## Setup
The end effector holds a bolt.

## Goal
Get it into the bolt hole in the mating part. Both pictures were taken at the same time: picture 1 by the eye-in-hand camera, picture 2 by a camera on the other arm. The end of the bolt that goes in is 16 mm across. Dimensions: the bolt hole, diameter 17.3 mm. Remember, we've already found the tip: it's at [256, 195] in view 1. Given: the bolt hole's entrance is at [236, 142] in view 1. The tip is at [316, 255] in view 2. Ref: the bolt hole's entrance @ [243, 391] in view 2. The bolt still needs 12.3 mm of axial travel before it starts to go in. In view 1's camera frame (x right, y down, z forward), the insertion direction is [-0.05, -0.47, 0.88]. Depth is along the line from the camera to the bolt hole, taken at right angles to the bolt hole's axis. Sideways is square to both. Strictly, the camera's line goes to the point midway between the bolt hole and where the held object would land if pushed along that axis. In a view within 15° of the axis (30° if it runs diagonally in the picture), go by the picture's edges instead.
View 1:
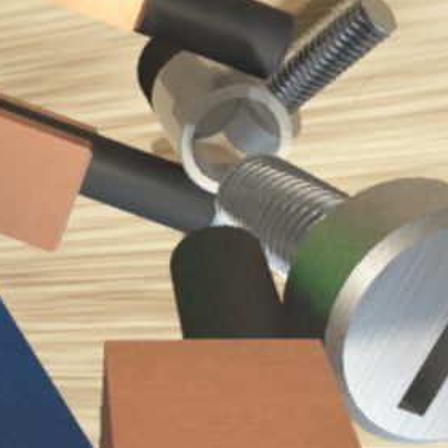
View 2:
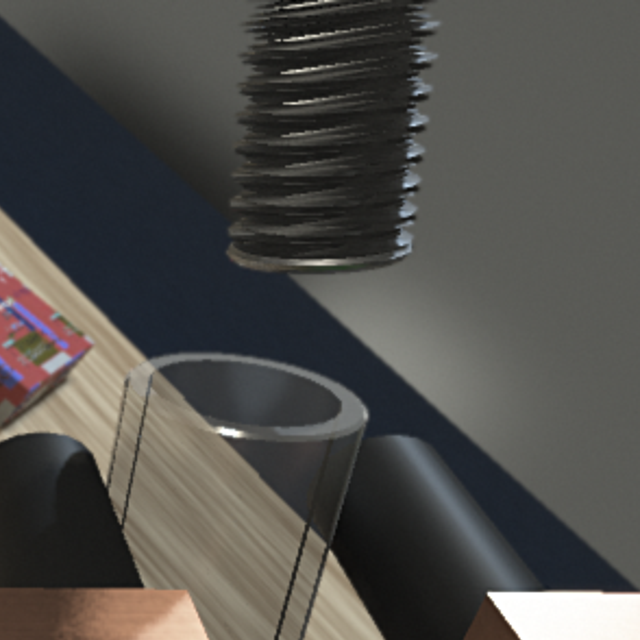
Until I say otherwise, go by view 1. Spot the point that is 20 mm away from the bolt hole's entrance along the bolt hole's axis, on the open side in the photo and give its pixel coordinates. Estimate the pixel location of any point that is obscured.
[263, 177]
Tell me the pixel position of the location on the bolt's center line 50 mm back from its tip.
[397, 294]
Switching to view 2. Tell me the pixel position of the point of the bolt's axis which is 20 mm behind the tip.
[337, 21]
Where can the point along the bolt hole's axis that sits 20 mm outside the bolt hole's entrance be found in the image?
[293, 175]
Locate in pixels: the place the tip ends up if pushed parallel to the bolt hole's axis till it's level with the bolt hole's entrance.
[285, 380]
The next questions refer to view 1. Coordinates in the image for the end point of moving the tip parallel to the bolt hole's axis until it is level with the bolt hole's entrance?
[240, 172]
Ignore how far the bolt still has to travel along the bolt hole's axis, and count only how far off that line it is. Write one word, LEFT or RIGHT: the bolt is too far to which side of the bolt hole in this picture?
RIGHT
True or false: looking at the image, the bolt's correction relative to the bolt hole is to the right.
False
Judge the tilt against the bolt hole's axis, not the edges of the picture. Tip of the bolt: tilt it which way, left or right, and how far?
5.9° to the right
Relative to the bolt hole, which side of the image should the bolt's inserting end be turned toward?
Right
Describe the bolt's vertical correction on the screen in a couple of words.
Move it up
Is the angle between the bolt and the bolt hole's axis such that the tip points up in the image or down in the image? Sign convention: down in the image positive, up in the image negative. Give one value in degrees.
5.7
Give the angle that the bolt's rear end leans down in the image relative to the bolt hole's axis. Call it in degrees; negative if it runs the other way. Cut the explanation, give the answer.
-5.7
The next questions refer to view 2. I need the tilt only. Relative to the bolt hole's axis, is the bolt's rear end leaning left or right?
Left
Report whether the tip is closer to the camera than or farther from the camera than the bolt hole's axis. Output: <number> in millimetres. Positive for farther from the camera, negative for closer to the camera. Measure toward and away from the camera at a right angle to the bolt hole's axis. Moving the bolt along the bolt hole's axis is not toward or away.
5.2
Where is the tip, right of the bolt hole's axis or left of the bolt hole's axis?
Right
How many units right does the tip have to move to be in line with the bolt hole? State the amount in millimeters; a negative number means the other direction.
-3.4
